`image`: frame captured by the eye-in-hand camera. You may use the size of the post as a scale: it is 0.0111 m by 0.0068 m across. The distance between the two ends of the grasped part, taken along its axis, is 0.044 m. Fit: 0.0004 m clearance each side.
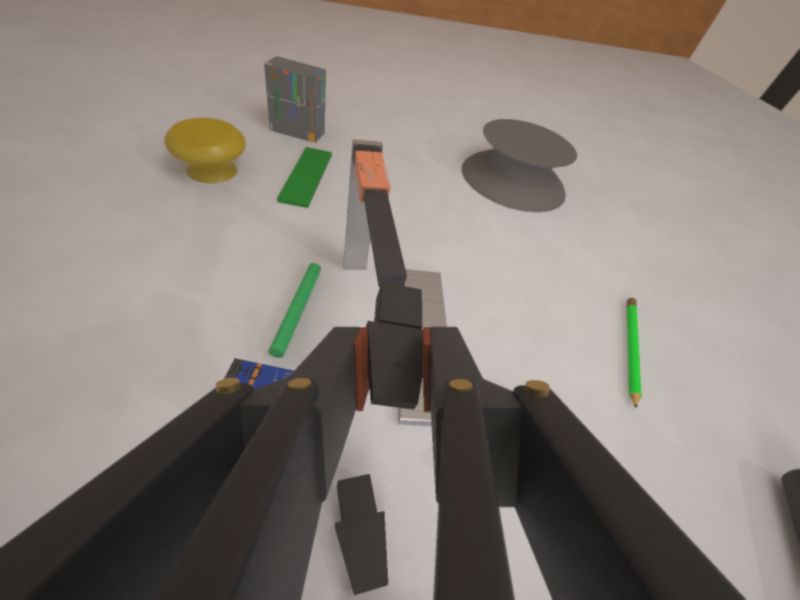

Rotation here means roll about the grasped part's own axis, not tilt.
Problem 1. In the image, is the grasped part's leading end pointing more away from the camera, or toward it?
Away
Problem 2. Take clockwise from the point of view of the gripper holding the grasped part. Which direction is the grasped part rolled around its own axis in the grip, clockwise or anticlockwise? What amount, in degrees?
17° clockwise
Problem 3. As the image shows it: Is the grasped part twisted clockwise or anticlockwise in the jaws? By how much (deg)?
17° clockwise
